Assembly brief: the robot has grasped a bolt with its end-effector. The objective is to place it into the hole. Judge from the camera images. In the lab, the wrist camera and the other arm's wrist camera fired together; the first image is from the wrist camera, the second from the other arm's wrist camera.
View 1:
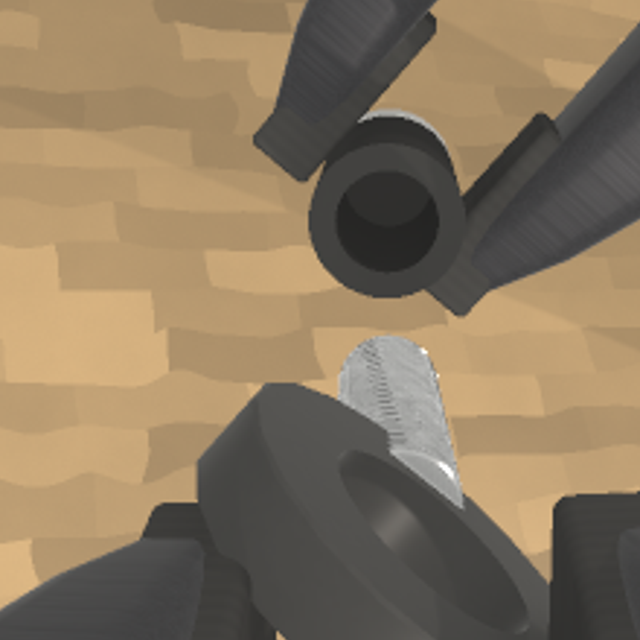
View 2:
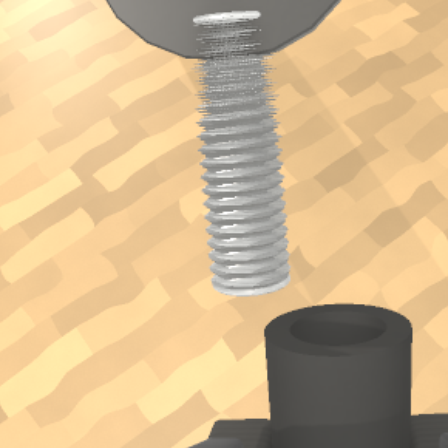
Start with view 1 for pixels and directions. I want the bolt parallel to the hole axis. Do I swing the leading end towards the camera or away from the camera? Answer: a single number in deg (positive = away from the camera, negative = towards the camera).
-1
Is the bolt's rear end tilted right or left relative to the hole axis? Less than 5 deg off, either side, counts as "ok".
ok
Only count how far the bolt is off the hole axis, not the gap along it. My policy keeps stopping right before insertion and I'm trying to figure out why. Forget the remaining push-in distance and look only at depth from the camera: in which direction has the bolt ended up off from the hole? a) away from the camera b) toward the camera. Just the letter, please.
a
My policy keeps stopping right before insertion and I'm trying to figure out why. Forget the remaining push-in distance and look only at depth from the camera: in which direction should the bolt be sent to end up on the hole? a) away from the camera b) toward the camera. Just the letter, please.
b
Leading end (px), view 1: x=387, y=380
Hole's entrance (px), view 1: x=387, y=222
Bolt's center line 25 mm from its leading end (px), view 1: x=396, y=474
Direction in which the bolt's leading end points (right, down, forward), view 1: [0.00, -0.19, 0.98]
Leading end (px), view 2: x=251, y=283
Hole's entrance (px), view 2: x=338, y=327
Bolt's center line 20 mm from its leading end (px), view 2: x=237, y=119
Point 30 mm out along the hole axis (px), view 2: x=326, y=33
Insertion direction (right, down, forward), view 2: [0.05, 0.97, 0.26]
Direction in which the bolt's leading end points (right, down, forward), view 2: [0.06, 0.95, 0.30]
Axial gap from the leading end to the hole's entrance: 1.6 mm
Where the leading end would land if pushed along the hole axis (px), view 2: x=252, y=295
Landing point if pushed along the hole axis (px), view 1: x=387, y=375
